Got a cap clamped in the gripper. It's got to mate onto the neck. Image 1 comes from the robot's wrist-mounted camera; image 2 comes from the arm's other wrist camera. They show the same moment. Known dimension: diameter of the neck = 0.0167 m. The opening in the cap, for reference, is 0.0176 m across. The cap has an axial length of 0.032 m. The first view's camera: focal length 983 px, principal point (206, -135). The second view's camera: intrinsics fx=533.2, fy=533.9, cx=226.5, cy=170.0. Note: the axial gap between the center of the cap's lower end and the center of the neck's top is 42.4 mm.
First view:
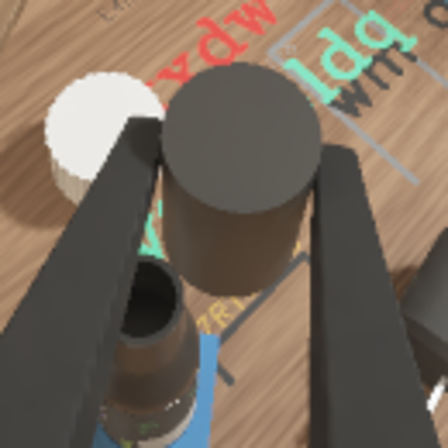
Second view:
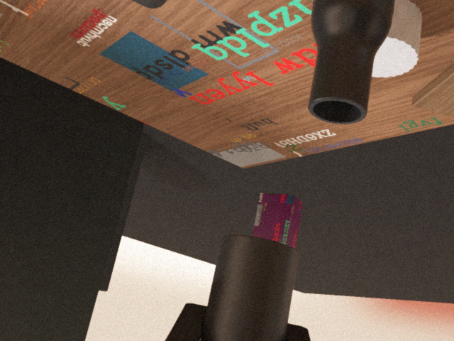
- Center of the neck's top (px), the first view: (140, 298)
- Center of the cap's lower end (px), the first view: (229, 228)
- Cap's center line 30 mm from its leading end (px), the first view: (240, 140)
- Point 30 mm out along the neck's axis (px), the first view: (136, 238)
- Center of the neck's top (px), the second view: (336, 112)
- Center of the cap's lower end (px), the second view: (259, 245)
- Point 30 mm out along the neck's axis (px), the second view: (321, 212)
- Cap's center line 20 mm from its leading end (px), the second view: (245, 323)
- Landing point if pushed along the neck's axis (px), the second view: (286, 101)
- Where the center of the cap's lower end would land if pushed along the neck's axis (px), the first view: (217, 316)
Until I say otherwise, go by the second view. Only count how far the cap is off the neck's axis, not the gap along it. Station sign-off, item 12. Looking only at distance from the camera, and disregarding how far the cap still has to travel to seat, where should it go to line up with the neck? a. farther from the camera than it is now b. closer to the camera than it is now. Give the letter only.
a
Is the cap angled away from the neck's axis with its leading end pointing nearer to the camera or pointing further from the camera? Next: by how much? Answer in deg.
0°
